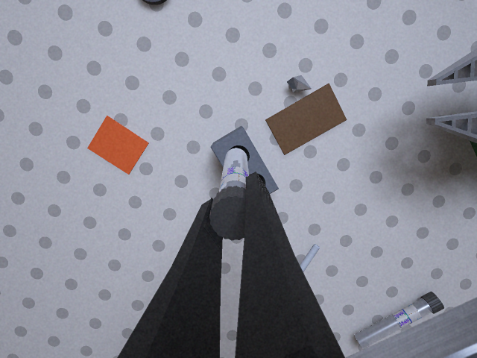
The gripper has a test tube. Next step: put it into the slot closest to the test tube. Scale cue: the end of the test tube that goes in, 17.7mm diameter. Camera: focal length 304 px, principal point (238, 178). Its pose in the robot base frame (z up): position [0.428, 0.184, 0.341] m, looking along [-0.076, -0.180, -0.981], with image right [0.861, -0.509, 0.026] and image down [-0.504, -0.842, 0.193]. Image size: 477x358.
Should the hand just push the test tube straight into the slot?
No. Tilt the test tube's back end 7° up in the image, pivoting on its tip. Move the test tube 3.0 mm right and 3.4 mm down in the image. Then push it straight in.

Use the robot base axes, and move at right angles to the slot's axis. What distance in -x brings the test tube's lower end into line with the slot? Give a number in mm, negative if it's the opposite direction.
-0.9

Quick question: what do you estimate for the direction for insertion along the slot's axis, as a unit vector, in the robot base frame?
[0.00, 0.00, -1.00]

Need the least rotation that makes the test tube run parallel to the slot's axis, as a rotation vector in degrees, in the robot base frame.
[-5, 5, 0]

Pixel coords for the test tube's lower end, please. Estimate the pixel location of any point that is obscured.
(236, 158)

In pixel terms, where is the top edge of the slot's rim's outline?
(238, 145)

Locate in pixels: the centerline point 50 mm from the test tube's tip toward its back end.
(235, 178)

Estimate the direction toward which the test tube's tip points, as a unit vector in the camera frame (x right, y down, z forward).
[0.00, -0.31, 0.95]

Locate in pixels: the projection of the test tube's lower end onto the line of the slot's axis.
(239, 163)

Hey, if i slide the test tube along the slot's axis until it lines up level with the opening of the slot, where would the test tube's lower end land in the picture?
(235, 152)
